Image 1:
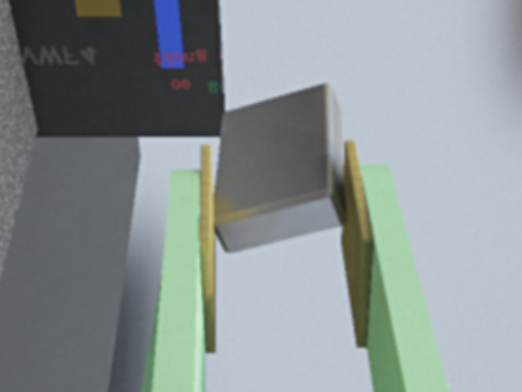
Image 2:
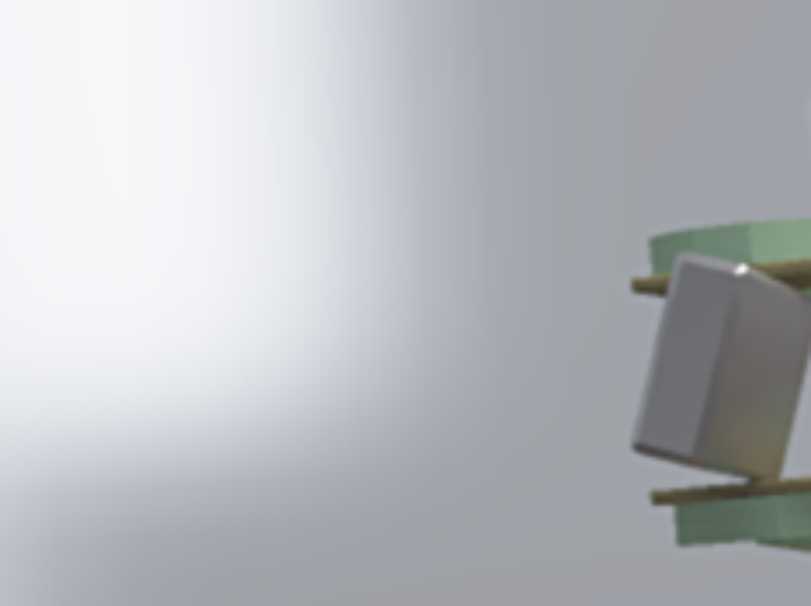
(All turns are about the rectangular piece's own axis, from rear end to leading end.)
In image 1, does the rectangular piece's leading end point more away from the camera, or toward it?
Away
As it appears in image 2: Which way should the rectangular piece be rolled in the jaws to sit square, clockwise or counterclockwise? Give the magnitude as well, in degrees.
19° counterclockwise
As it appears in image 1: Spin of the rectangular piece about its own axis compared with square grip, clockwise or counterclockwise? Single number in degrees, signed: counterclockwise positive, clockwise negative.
19
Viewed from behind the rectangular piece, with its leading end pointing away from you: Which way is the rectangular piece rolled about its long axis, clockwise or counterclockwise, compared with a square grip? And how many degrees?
19° counterclockwise
